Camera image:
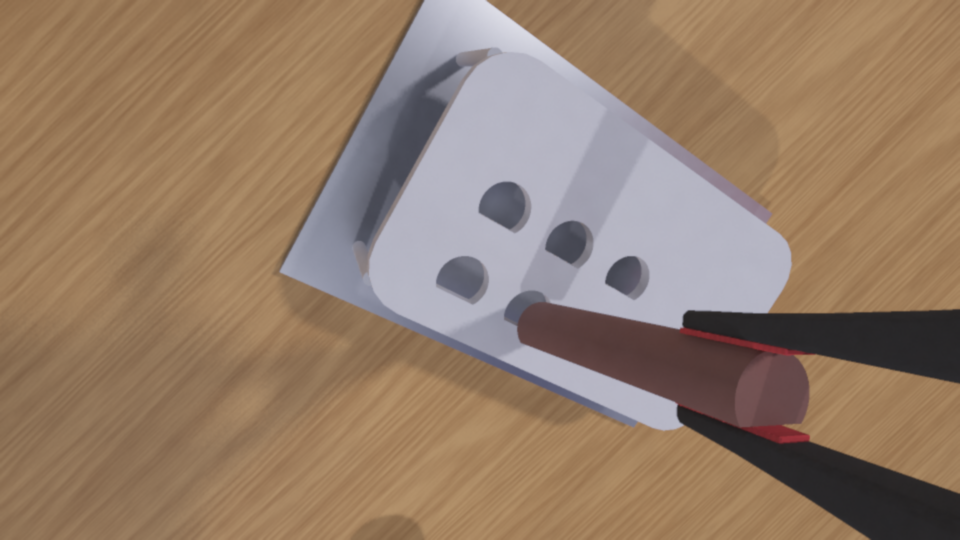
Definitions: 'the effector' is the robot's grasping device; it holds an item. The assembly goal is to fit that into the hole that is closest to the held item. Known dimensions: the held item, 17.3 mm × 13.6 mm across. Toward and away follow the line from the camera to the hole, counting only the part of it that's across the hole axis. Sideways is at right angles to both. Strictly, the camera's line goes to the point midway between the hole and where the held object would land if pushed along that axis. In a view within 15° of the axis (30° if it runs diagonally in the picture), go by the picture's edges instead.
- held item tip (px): x=541, y=328
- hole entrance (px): x=528, y=315
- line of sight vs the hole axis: 31.1°
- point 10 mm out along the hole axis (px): x=539, y=326
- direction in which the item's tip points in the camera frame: [-0.34, -0.04, 0.94]
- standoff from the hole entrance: 12 mm
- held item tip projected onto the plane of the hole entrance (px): x=528, y=315

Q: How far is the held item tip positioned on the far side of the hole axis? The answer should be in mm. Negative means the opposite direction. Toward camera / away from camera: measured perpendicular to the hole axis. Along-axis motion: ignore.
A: 0

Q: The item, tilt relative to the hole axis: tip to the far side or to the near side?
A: far side

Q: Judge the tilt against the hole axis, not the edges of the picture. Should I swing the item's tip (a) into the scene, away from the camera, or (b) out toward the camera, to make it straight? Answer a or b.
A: b

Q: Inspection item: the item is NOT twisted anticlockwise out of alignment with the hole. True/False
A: False

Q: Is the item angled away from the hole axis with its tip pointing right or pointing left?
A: left

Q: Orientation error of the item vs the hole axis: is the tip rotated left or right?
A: left
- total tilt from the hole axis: 15.4°
